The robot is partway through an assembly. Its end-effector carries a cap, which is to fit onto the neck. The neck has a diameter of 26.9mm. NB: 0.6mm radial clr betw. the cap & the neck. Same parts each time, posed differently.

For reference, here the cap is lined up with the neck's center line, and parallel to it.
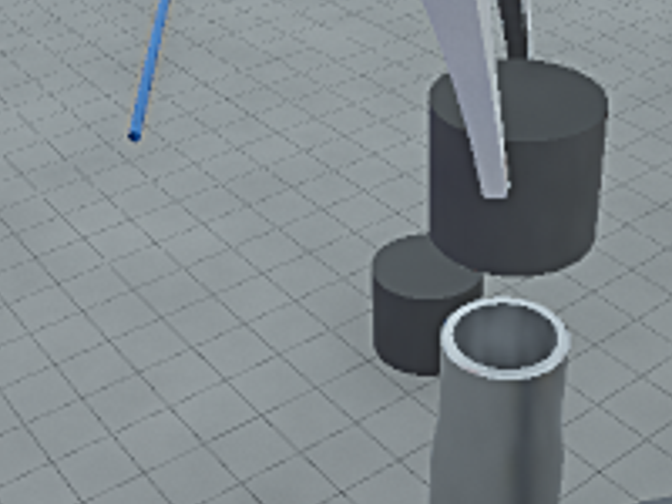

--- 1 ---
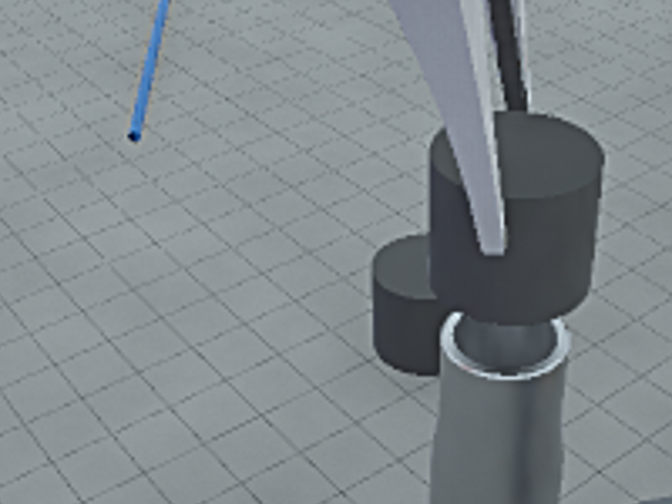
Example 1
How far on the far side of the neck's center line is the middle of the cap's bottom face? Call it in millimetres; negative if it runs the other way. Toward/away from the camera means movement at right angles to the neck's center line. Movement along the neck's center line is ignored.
-0.1

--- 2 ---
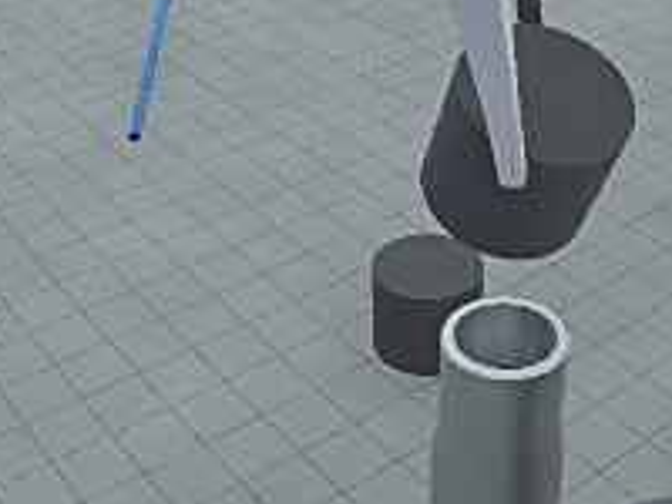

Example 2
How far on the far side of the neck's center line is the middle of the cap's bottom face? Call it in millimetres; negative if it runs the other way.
1.7

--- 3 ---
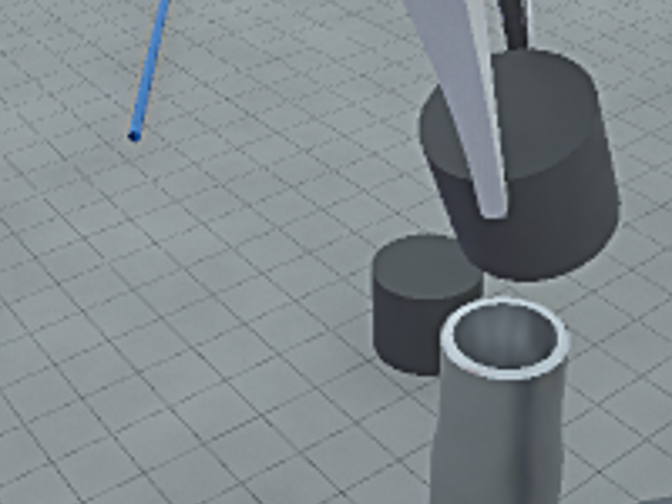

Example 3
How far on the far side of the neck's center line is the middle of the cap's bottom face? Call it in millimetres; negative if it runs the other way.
2.0

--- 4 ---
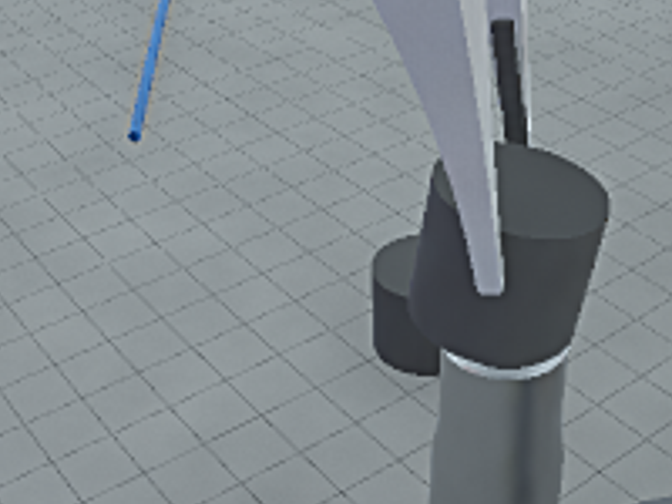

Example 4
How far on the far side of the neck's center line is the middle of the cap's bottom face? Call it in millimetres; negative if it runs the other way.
-11.2

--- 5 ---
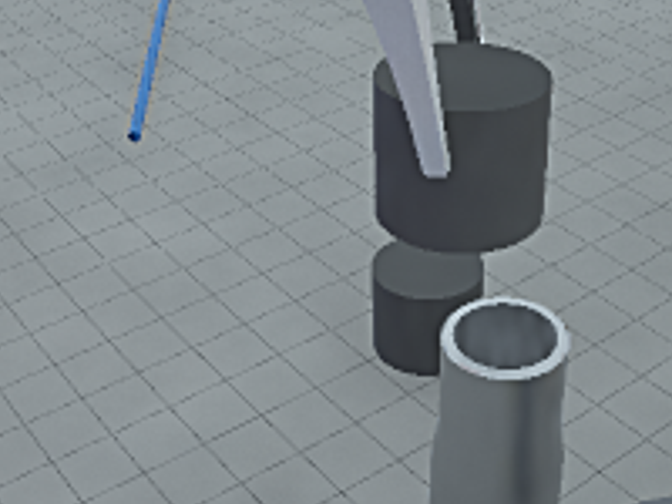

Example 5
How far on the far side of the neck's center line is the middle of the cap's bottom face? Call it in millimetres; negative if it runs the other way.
1.0

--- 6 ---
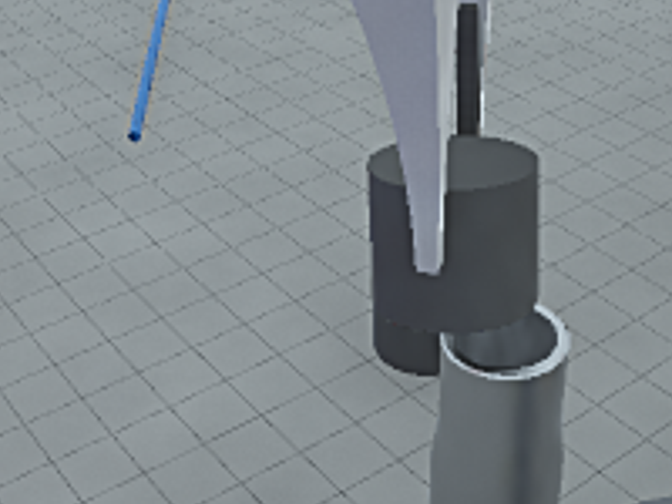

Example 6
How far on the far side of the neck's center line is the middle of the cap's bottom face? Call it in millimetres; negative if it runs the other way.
-3.7

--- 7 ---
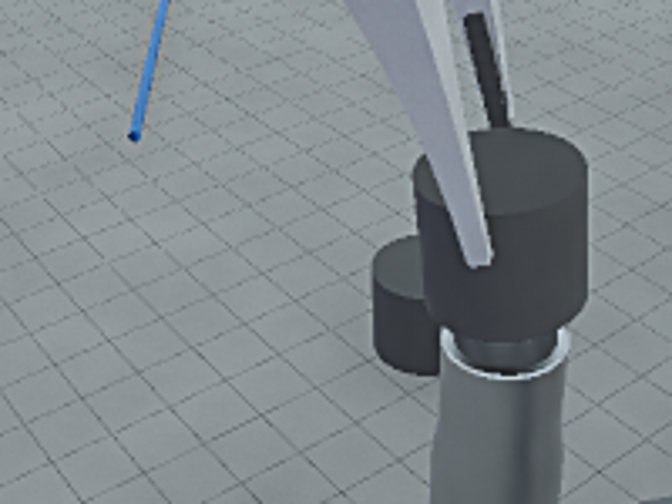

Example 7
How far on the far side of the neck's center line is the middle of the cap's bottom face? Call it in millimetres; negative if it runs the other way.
-2.1
